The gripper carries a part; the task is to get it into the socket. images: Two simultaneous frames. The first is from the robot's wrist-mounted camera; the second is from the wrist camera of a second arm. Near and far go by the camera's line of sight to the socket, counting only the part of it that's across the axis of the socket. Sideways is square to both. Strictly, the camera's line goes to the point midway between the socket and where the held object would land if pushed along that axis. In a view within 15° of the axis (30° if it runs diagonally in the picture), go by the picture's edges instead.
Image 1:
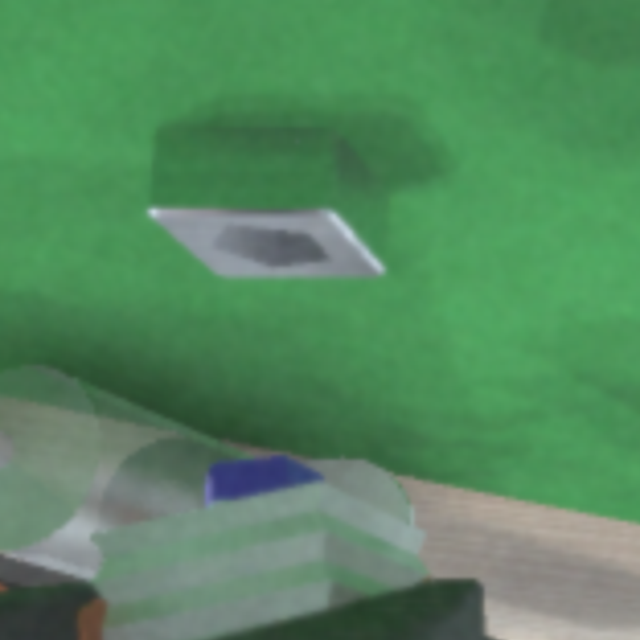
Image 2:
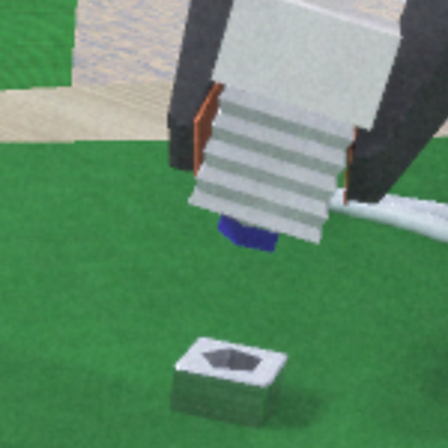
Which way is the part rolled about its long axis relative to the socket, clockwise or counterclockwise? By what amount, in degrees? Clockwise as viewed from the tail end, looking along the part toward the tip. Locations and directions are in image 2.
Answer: counterclockwise, 10°
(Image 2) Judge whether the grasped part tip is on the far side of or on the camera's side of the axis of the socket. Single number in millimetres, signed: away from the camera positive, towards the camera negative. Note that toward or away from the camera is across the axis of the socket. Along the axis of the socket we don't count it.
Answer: 0
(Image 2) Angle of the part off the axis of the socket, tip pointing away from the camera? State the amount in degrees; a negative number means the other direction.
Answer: 0
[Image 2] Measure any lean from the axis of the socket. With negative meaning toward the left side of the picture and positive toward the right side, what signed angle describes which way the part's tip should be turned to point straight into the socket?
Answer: +10°
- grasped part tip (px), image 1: (259, 473)
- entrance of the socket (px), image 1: (270, 246)
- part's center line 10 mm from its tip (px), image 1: (269, 577)
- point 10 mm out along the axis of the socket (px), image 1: (263, 347)
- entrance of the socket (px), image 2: (232, 359)
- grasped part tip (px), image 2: (248, 239)
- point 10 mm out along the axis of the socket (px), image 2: (238, 305)
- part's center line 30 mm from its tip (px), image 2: (301, 69)
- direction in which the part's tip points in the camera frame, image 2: [-0.29, 0.89, 0.35]
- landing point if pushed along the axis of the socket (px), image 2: (233, 360)
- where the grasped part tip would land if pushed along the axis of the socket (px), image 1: (276, 247)
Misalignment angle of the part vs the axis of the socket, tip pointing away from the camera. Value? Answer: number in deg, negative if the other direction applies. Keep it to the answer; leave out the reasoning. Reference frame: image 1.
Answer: 5
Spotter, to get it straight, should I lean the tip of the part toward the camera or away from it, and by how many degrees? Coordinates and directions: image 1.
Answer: Toward the camera, 5°
